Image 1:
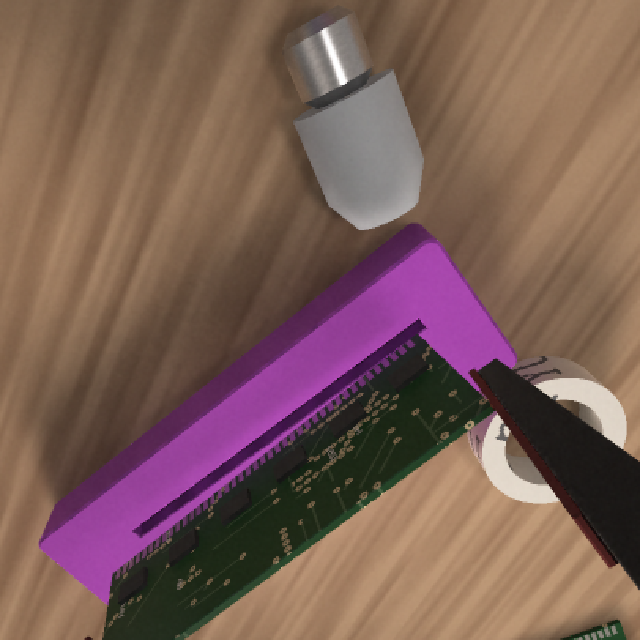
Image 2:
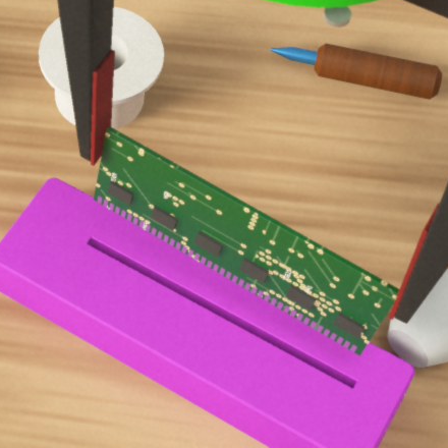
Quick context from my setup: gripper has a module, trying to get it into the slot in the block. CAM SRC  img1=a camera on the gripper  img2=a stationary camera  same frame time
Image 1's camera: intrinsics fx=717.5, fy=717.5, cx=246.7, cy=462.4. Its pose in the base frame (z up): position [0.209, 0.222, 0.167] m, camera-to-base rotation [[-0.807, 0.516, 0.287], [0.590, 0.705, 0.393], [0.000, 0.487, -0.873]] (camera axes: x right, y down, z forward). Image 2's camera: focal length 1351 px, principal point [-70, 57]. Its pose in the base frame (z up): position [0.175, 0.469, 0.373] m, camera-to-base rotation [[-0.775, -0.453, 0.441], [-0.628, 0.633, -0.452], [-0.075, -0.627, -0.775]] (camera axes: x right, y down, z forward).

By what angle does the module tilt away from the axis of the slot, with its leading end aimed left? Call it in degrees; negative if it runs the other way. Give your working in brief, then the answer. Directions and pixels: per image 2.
Leading end at [222, 273]
30 mm back along its center line: [242, 222]
If it were straight, that would be at [233, 216]
The difference has a component of 9.8 px right
At about 3.89 px/mm, that's 9.8 / 3.89 = 2.5 mm
Its back end leans asin(2.5 / 30) = 5° that way, so its leading end points left
So: +5
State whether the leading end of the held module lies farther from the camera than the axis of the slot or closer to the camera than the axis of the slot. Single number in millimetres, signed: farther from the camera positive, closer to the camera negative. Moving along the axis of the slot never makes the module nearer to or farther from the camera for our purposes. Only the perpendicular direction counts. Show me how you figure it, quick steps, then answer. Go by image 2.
Image 2: leading end at [222, 273], slot at [216, 309]
Image 1: leading end at [257, 463], slot at [268, 437]
Let g be the gap along the axis, d the offset away from image 2's camera, and s the offset to the right in image 2
s ≈ -0.1 mm
In image 2 it looks 10.2 mm out along the axis: 0.49 g + 0.87 d = 10.2
In image 1 it looks 5.4 mm out along the axis: 0.46 g - 0.51 d - 0.73 s = 5.4
Solving: g = 15.1 mm, d = 3.2 mm
So: +3.2
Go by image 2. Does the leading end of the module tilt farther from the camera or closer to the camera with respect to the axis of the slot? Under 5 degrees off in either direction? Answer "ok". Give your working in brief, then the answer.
If it were straight, the module would be seen about 31° from end-on
It's seen about 29° from end-on
Its back end leans 31 - 29 = 2° closer to the camera, so its leading end points farther from the camera
So: ok
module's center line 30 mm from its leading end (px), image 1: [273, 538]
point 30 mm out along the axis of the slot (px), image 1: [272, 506]
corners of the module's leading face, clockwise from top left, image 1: [119, 568], [409, 339], [413, 345], [124, 572]
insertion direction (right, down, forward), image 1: [0.00, -0.49, 0.87]
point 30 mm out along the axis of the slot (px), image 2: [226, 256]
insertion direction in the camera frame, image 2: [0.07, 0.63, 0.78]
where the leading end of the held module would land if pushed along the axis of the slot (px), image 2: [217, 299]
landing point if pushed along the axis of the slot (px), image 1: [256, 431]
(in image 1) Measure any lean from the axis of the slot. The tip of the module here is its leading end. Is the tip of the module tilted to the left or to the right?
The tip is tilted to the left.
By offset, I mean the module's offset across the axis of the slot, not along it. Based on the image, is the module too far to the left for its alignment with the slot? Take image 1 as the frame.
Yes
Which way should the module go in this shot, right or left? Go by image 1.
It should go right.
